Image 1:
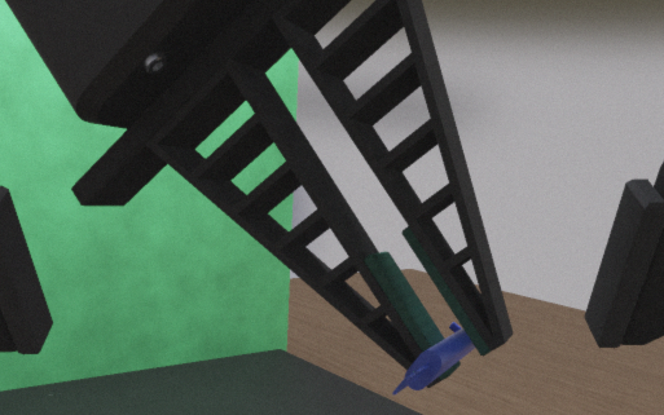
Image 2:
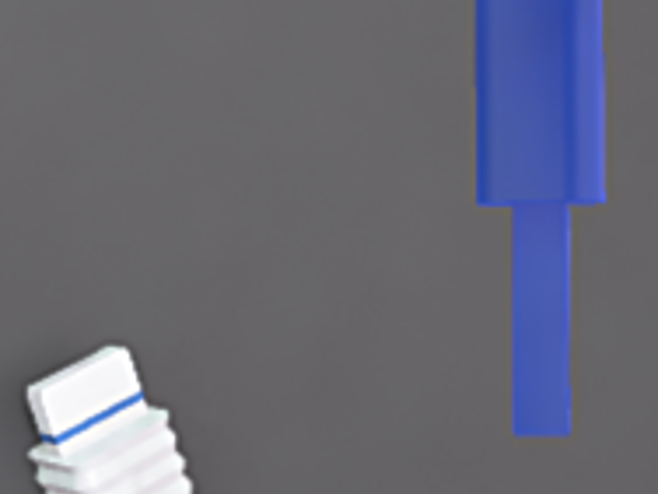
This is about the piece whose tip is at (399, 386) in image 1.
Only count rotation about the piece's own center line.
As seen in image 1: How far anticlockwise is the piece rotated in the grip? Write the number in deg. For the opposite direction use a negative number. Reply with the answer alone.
18.1
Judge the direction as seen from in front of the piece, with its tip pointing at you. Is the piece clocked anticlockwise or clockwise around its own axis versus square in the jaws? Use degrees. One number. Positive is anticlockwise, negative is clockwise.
18.1
